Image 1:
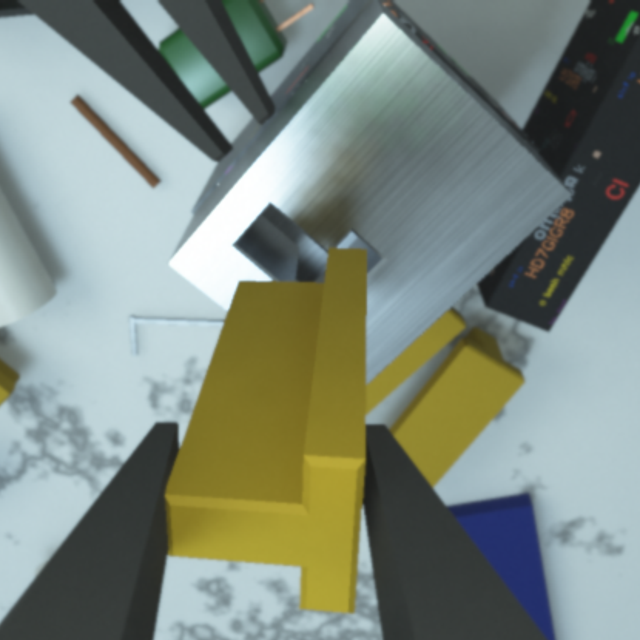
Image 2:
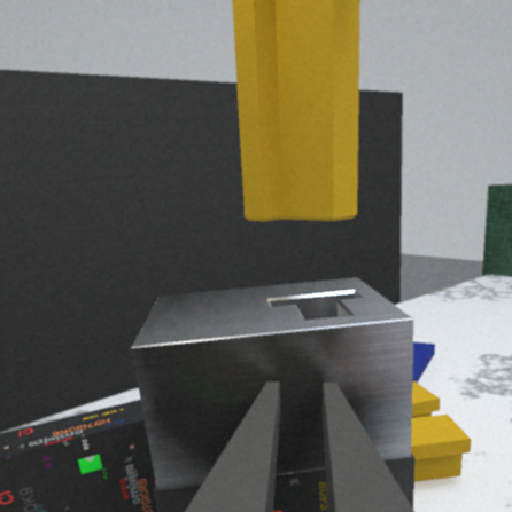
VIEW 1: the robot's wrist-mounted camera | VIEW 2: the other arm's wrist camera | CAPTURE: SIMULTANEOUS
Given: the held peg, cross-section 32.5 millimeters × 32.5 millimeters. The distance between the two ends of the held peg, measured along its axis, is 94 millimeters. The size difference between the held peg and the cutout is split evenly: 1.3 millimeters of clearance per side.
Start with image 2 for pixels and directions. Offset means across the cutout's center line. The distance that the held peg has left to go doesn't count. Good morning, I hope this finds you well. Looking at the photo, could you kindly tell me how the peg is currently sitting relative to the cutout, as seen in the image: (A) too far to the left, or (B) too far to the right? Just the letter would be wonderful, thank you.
A
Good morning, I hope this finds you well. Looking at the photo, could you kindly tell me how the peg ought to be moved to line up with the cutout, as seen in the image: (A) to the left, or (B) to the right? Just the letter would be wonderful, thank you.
B
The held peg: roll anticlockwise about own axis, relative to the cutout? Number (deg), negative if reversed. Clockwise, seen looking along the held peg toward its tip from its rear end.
40
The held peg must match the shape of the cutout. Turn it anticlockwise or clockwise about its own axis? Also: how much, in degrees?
Clockwise, 40°
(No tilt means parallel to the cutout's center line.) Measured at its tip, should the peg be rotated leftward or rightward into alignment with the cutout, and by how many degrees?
Rightward, 2°
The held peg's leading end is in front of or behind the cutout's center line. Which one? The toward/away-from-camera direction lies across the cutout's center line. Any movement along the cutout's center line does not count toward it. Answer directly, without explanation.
Behind
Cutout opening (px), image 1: (297, 263)
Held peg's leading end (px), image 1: (300, 303)
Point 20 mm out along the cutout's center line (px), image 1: (294, 289)
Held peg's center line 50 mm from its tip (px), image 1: (284, 401)
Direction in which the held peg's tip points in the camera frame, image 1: [0.14, -0.48, 0.87]
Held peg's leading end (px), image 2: (308, 218)
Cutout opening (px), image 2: (319, 304)
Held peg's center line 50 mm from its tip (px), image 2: (306, 60)
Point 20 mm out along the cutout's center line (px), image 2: (316, 252)
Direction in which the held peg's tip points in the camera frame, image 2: [0.04, 0.94, 0.34]
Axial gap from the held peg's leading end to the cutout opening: 32.1 mm
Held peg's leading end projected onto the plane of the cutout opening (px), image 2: (313, 304)
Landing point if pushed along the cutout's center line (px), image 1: (305, 261)
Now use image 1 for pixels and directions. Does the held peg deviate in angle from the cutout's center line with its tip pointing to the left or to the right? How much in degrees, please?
Right, 1°
